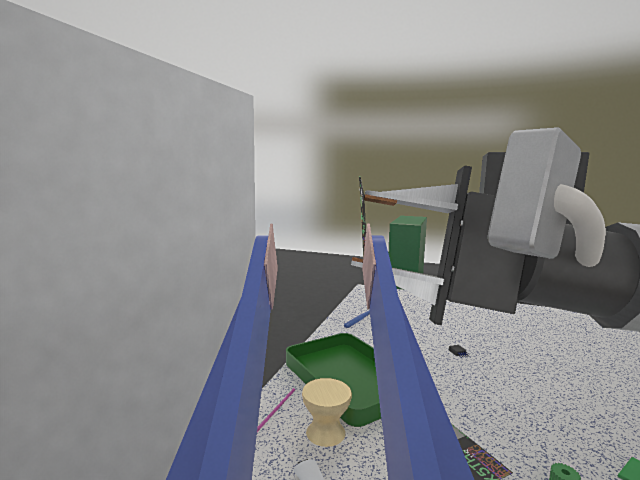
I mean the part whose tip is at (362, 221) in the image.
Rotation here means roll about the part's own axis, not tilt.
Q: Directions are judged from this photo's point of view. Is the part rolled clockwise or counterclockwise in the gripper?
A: Counterclockwise

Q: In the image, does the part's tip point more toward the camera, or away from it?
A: Toward

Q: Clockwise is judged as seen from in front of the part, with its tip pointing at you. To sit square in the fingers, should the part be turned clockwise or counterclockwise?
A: Clockwise

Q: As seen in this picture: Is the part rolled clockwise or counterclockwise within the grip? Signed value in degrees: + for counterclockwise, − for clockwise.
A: 14

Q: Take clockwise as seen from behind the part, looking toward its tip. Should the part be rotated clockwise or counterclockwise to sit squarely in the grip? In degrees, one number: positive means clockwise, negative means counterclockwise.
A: -14
